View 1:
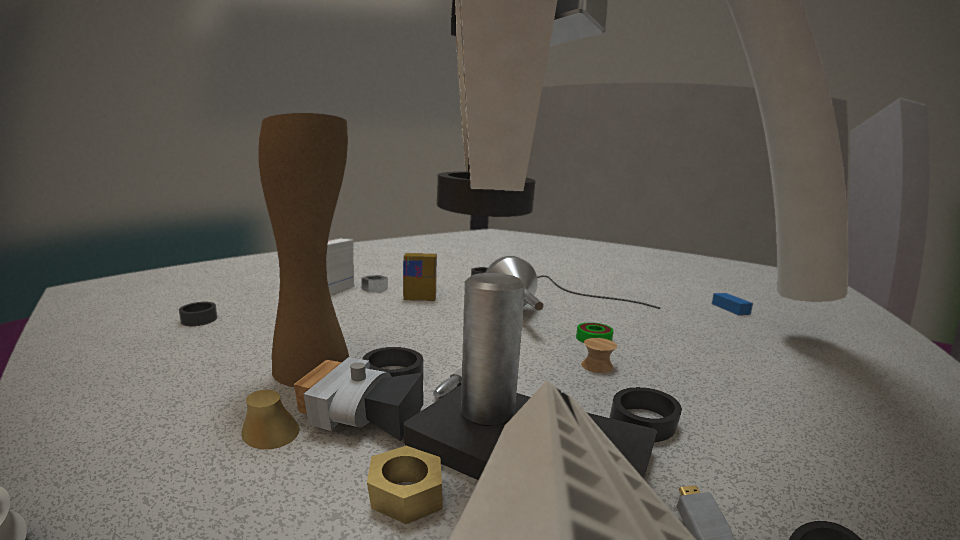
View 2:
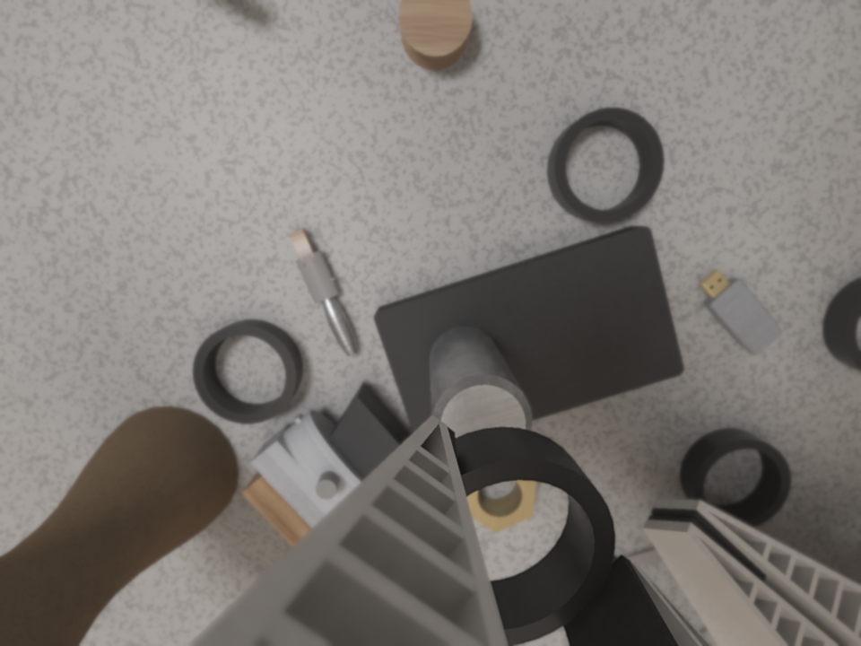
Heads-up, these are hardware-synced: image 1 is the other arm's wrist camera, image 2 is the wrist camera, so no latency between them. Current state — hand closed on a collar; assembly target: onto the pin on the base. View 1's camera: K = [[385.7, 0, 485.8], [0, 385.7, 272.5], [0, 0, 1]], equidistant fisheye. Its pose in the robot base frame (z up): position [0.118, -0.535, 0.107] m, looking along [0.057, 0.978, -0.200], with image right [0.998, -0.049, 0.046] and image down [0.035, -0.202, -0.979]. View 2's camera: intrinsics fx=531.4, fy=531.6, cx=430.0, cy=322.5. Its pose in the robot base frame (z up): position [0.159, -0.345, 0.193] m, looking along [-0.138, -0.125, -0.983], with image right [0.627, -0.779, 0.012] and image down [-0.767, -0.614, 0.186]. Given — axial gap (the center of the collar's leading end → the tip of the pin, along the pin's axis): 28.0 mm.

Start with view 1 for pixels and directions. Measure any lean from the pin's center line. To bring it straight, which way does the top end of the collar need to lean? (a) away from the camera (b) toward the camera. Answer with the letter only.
a
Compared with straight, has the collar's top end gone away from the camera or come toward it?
Toward
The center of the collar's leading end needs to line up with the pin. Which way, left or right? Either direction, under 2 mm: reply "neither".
right
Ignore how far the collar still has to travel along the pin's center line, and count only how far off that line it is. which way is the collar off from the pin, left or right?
left
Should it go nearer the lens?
No
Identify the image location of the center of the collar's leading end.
[484, 207]
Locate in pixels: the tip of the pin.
[495, 278]
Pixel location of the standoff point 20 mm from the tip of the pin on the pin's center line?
[497, 228]
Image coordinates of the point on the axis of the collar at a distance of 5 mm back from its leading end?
[485, 194]
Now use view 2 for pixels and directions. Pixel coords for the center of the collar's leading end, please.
[493, 515]
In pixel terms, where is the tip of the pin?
[483, 426]
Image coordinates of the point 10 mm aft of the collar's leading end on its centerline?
[508, 551]
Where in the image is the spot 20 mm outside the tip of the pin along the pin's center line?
[494, 463]
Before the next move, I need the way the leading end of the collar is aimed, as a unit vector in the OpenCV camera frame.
[-0.13, -0.26, 0.96]
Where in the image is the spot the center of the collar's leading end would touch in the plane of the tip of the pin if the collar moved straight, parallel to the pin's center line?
[478, 451]
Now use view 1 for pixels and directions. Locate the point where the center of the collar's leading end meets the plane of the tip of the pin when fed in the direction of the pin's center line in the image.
[481, 279]
